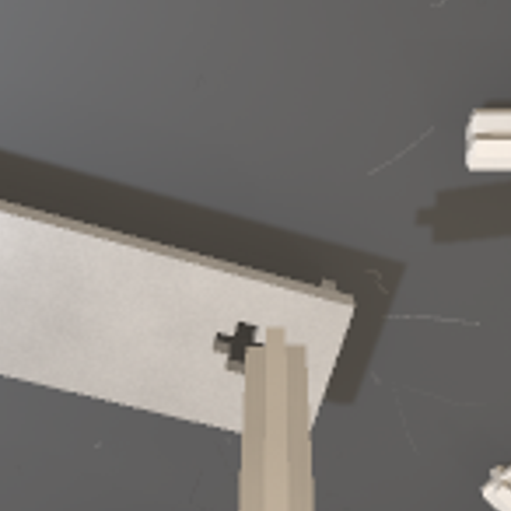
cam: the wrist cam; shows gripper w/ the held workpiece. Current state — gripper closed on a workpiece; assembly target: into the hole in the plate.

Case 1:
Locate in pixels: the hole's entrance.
[241, 348]
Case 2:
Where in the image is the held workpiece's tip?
[276, 352]
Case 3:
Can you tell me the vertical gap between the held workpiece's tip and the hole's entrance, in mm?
32
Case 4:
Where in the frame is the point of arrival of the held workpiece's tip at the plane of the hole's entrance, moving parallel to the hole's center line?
[276, 275]
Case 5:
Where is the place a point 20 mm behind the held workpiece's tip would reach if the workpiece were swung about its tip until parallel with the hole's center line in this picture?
[276, 412]
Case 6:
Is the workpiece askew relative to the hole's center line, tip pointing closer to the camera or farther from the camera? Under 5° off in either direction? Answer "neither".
neither
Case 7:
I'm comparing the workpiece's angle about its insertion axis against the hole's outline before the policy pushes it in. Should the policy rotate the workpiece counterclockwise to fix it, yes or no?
No.
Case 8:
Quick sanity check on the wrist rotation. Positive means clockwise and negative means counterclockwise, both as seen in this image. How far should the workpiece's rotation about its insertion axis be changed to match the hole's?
16°
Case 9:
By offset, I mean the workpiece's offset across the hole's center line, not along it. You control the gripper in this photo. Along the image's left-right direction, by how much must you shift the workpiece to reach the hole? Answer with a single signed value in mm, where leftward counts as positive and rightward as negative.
+7 mm
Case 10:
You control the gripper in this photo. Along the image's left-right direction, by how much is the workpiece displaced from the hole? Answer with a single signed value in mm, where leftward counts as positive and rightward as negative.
-7 mm
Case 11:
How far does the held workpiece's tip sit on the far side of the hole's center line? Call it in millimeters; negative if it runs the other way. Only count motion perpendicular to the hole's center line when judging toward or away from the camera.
-16
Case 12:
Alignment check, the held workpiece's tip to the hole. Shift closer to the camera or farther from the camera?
farther
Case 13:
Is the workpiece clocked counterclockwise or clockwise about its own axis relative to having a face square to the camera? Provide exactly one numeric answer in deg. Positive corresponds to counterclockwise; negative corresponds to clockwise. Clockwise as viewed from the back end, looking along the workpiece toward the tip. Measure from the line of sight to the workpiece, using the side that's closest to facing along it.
0
